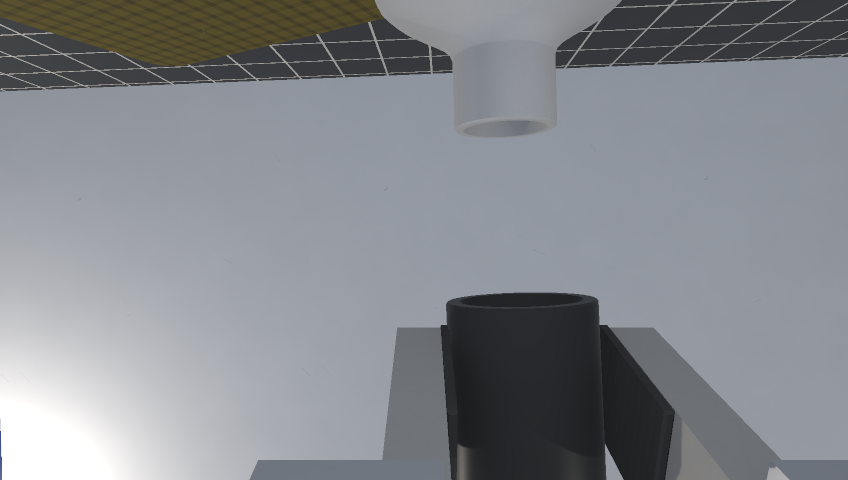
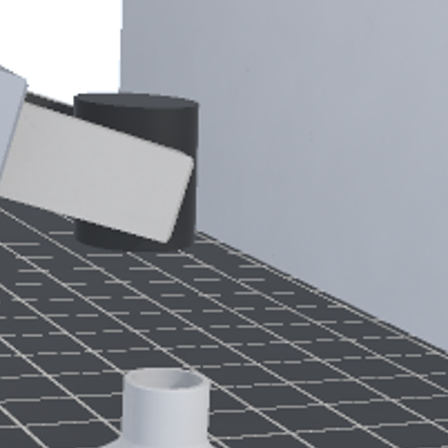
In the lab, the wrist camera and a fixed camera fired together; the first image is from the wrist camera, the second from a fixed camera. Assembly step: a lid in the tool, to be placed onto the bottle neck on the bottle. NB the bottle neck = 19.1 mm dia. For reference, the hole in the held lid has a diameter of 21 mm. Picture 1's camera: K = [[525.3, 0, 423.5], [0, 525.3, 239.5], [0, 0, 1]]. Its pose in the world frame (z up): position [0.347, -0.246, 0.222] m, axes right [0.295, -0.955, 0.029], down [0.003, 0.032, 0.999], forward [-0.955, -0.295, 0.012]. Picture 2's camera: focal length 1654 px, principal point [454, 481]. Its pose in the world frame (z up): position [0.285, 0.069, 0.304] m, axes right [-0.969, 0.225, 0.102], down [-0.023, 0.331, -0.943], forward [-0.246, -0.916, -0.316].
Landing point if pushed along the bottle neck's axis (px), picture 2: [128, 379]
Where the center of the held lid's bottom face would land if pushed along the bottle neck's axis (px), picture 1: [515, 119]
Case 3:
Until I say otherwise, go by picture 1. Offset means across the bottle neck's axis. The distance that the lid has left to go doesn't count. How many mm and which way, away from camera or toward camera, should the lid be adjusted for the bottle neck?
8.6 mm away from the camera.
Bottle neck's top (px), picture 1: [505, 129]
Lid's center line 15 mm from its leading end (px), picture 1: [524, 386]
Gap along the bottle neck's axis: 31.0 mm
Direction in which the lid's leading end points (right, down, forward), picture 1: [-0.04, -1.00, 0.01]
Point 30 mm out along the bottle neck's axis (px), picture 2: [173, 245]
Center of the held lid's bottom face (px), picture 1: [520, 299]
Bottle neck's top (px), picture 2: [167, 378]
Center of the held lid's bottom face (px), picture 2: [134, 240]
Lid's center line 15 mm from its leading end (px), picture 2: [135, 170]
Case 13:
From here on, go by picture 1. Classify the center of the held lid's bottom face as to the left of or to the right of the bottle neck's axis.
Right
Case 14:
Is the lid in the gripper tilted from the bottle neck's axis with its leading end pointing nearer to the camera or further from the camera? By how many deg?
1° further
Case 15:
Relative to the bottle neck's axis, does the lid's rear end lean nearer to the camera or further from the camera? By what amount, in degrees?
1° nearer
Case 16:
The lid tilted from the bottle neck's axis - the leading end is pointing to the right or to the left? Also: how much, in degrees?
1° left
